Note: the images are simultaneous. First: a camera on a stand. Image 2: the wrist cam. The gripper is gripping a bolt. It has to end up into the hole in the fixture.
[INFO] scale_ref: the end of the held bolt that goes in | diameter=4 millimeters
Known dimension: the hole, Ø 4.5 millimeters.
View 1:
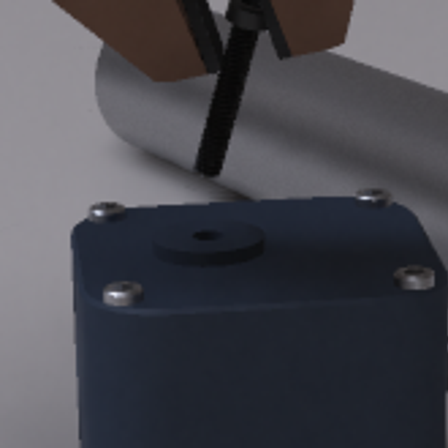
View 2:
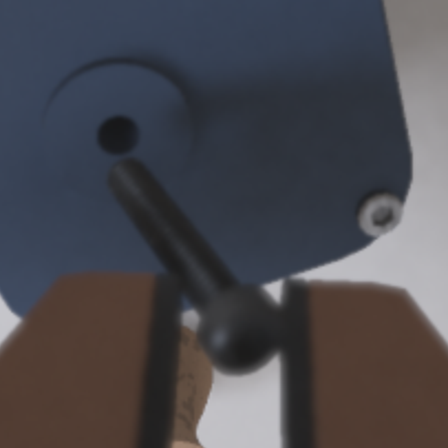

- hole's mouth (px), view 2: (118, 135)
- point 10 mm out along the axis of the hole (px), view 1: (206, 163)
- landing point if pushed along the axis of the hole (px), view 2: (118, 135)
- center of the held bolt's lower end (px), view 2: (125, 175)
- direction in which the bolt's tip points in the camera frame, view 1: [-0.23, 0.81, 0.54]
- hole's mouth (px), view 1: (208, 235)
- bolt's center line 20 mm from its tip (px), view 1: (244, 32)
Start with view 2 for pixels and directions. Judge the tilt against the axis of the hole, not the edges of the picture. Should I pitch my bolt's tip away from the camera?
Yes.
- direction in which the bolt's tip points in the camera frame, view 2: [-0.45, -0.39, 0.81]
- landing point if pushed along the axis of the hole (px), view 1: (208, 235)
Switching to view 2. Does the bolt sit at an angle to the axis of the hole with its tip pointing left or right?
left
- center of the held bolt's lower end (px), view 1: (206, 171)
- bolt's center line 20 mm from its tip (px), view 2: (225, 306)
